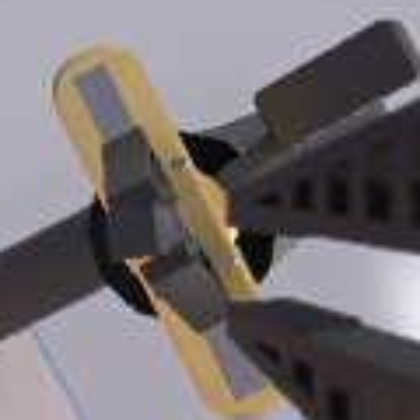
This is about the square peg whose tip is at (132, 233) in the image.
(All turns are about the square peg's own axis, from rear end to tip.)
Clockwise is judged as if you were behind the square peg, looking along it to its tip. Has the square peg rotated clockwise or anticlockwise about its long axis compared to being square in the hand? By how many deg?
20° anticlockwise
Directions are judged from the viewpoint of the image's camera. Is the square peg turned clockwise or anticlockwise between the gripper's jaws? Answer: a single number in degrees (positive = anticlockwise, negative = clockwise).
-20
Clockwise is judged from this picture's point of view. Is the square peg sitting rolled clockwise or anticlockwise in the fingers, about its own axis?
clockwise
